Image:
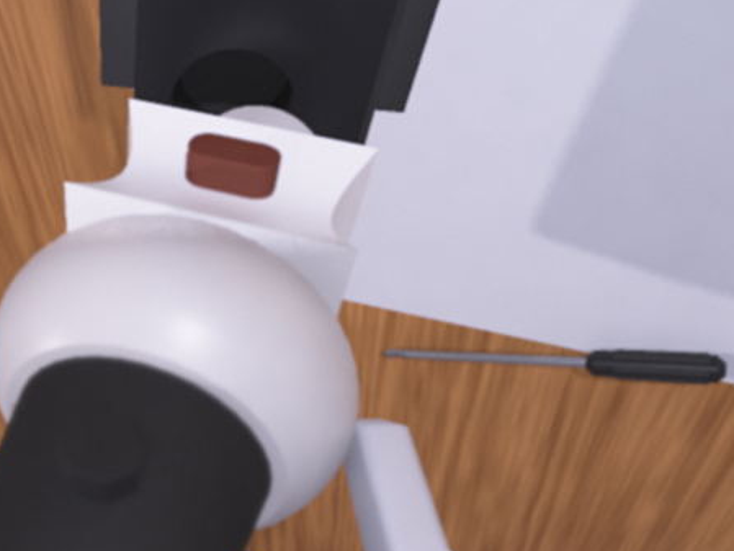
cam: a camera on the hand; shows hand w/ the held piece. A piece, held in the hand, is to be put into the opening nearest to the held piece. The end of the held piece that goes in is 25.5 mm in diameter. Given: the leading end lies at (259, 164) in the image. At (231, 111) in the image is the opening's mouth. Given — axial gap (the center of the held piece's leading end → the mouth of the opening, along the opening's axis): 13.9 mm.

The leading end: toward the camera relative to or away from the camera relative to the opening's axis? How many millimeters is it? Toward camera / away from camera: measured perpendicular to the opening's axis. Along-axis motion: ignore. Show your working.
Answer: Leading end at (259, 164), opening at (231, 111)
Gap along the axis ≈ 13.9 mm
Pushed straight in, it lands at (259, 130)
Its miss has a component of 19.8 px away from the camera
Scale that way ≈ 4.44 px/mm
Offset = 19.8 / 4.44 = 4.5 mm
Final answer: Away, 4.5 mm
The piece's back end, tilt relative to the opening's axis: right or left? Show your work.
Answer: Leading end at (259, 164)
50 mm back along its center line: (188, 335)
If it were straight, that would be at (263, 346)
The difference has a component of 74.9 px left
At about 6.91 px/mm, that's 74.9 / 6.91 = 10.8 mm
Its back end leans asin(10.8 / 50) = 12° that way, so its leading end points right
Final answer: Left
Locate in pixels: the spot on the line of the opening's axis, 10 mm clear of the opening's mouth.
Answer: (230, 134)
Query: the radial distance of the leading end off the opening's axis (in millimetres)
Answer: 7.3 mm
